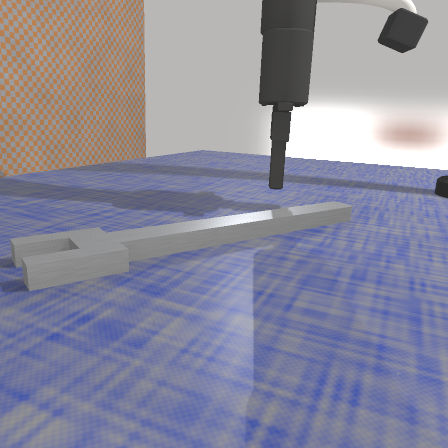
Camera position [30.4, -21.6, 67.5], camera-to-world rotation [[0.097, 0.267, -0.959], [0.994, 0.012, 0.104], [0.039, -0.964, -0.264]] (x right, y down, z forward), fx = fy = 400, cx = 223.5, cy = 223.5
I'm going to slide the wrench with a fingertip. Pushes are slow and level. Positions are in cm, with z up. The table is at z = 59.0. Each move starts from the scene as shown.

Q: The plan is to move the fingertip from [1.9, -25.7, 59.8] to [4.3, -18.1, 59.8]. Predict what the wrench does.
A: It slides along with almost no turn.

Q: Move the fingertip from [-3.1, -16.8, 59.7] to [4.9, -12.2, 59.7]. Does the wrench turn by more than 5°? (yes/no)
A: yes

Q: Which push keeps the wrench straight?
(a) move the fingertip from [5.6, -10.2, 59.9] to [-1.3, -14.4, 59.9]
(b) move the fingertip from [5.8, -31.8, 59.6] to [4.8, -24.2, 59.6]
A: (b)

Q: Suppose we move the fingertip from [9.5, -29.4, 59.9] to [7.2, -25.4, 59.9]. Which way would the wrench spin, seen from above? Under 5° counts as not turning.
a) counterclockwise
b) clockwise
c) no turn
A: c

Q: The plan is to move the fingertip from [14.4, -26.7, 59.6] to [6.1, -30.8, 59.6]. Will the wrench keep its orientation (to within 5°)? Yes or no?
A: No

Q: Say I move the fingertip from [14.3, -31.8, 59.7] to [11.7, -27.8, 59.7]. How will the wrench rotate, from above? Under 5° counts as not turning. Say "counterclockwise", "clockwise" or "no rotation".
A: no rotation

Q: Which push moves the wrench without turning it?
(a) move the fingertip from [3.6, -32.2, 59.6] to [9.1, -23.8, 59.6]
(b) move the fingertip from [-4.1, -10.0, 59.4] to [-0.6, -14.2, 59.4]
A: (b)
